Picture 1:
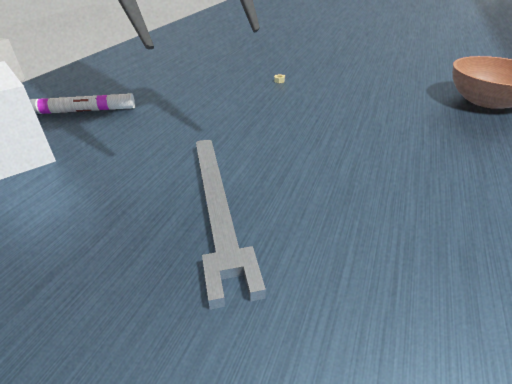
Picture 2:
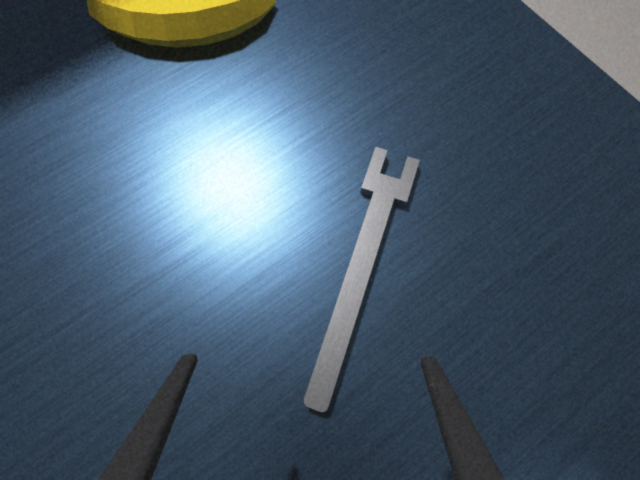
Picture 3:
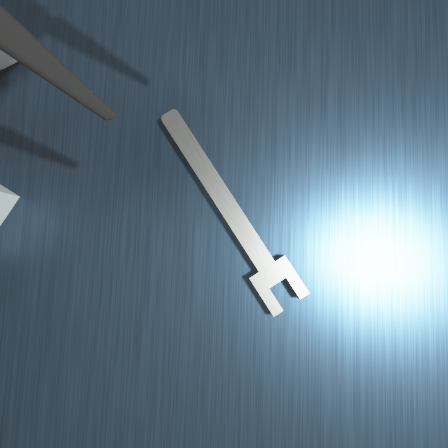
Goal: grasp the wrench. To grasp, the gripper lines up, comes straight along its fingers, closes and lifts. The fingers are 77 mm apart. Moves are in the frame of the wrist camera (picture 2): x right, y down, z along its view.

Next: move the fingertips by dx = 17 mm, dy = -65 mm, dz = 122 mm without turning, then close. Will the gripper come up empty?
No.

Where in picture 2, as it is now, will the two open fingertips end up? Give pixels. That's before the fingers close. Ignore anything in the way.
[282, 203] and [397, 204]

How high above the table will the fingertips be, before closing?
6 mm
